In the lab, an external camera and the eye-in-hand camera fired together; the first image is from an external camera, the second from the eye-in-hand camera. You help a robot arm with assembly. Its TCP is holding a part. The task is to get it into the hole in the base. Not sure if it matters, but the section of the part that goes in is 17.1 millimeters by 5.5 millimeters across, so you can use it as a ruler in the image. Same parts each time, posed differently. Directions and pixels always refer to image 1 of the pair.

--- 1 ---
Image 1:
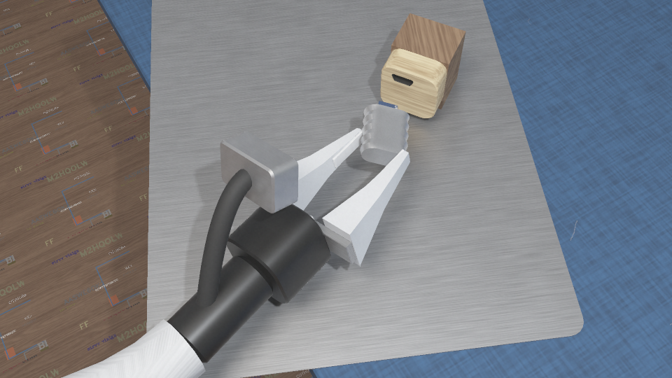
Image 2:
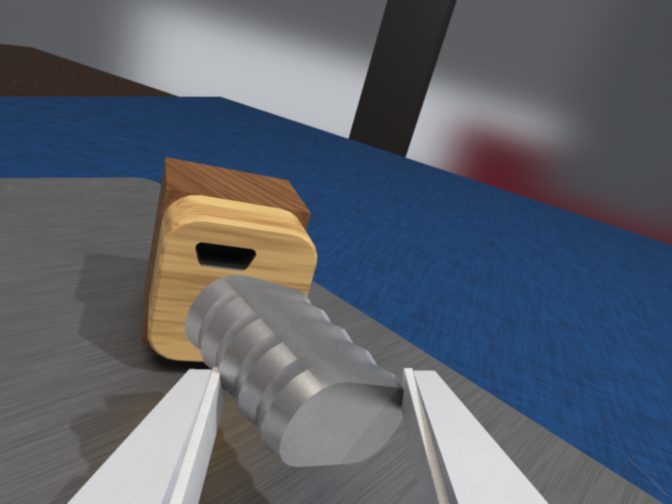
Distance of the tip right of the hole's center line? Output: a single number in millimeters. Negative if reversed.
-1.1
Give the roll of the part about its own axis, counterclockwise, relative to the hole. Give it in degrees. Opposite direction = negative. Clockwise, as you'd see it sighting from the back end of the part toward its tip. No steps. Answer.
-16.9
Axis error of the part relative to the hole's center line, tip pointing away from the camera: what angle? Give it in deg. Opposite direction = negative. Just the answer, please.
5.5
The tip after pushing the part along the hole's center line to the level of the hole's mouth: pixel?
[401, 78]
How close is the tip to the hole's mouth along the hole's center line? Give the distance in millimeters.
30.8 mm

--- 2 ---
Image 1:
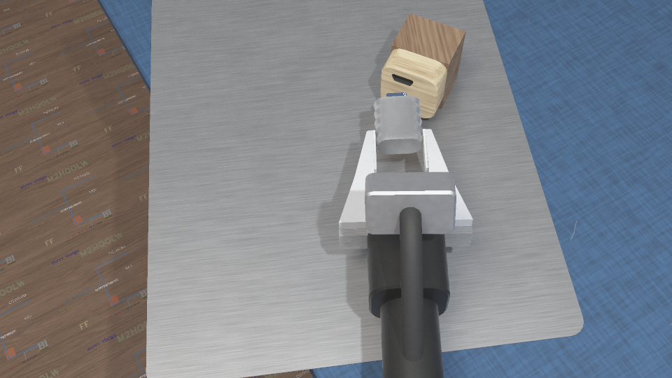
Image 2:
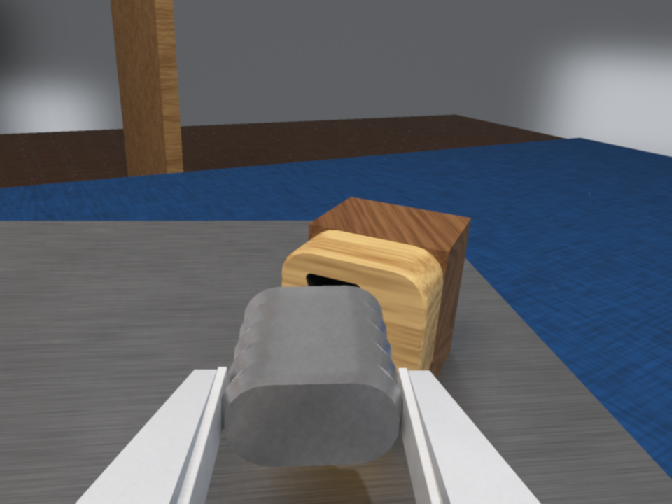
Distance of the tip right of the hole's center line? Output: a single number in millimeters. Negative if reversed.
1.5
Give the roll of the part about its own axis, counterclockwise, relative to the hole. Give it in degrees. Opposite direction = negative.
3.5
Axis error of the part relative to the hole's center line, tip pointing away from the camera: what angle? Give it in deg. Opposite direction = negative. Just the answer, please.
8.2
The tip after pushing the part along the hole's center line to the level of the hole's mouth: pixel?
[405, 77]
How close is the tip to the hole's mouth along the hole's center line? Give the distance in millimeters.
20.1 mm

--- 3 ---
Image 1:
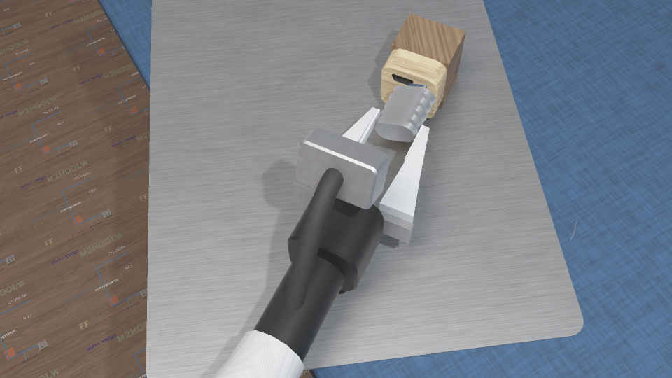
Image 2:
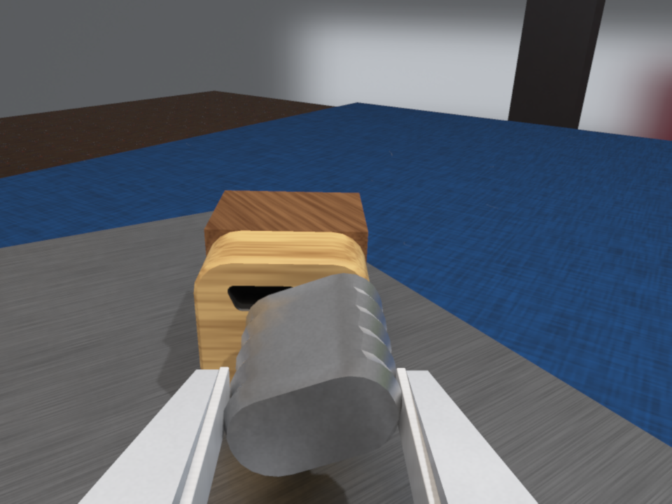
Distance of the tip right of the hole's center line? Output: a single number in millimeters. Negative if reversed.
14.9
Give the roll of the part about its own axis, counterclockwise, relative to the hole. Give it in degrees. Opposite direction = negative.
20.7
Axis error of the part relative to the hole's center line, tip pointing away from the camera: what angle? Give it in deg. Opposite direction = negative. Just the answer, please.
0.0
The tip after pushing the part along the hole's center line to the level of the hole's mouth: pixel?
[419, 86]
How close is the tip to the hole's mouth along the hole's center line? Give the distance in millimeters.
0.2 mm

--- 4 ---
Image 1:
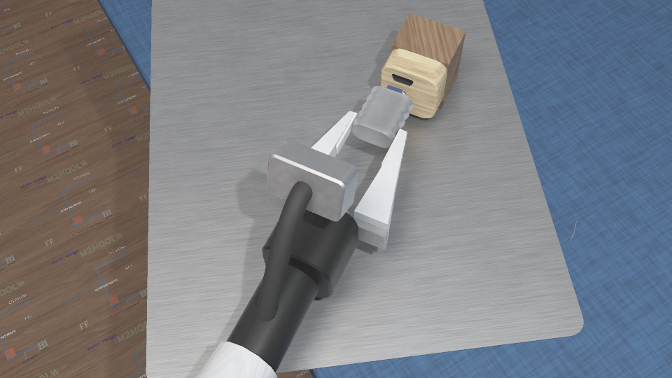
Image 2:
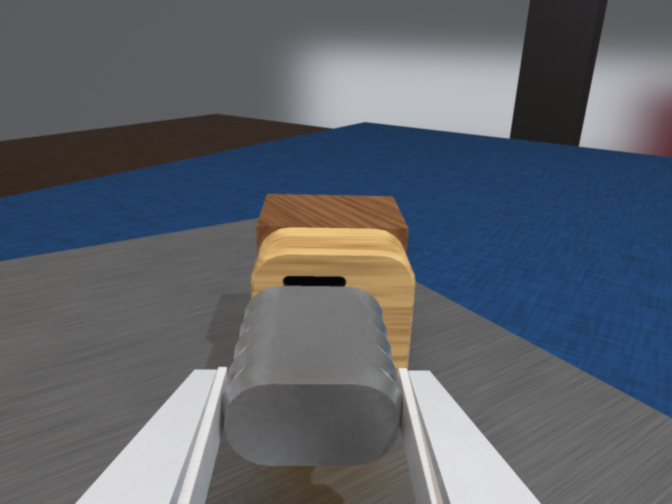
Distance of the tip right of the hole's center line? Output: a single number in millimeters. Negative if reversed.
0.0
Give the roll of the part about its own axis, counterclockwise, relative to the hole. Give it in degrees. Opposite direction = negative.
0.0
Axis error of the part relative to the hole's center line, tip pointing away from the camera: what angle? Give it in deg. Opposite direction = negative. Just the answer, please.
0.0
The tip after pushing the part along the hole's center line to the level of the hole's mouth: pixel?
[402, 80]
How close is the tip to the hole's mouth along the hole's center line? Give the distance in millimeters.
11.3 mm
